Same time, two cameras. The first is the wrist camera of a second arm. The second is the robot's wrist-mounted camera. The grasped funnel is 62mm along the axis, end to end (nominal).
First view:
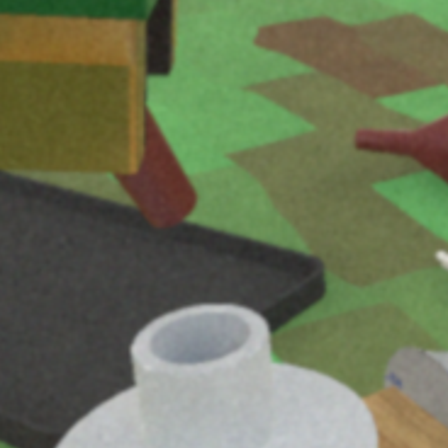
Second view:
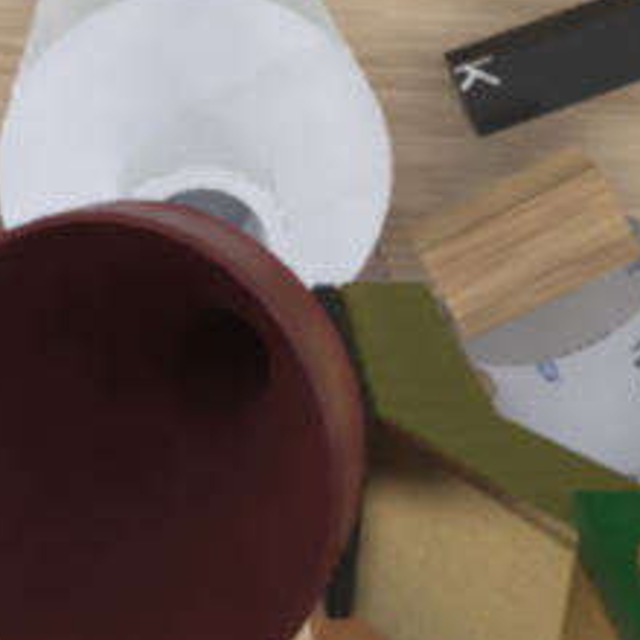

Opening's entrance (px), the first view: (200, 337)
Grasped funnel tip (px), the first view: (172, 206)
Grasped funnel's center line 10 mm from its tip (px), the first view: (150, 173)
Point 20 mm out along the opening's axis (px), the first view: (190, 245)
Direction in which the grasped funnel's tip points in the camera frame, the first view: [0.30, 0.74, 0.60]
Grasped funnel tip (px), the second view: (278, 315)
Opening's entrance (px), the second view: (201, 250)
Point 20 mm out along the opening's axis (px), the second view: (209, 320)
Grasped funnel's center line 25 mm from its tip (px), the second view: (225, 357)
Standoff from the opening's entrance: 25 mm
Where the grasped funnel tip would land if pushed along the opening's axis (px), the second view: (259, 228)
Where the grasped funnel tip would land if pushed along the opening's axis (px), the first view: (185, 317)
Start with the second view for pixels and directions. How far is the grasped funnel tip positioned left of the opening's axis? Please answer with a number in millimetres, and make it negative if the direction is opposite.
-9
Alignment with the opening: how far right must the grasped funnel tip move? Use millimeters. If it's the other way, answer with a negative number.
-9
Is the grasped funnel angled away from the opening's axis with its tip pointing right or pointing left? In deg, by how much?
16° right
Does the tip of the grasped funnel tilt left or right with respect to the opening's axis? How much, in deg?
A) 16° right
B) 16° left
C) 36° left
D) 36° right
A
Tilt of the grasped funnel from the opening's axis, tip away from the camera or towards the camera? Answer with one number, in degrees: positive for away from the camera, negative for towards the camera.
22
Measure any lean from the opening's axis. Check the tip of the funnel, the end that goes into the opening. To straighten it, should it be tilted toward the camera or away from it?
Toward the camera
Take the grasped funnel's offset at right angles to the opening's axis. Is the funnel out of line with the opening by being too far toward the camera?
Yes
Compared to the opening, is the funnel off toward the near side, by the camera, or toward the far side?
Toward the near side, 2 mm.
